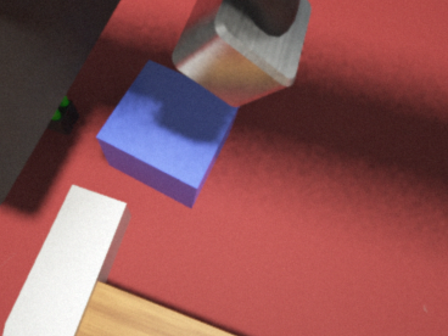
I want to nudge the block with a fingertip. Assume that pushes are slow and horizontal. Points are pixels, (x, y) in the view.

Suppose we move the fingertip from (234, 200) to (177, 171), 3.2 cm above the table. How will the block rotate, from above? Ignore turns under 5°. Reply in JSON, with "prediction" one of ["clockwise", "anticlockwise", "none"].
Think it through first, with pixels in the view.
In the view, it goes mostly left.
The center of mass is at (170, 135). Projected to the push's height, it's at (170, 124).
The push's line passes below the center of mass.
Pushing left, below the center of mass, turns it clockwise.
Answer: {"prediction": "clockwise"}
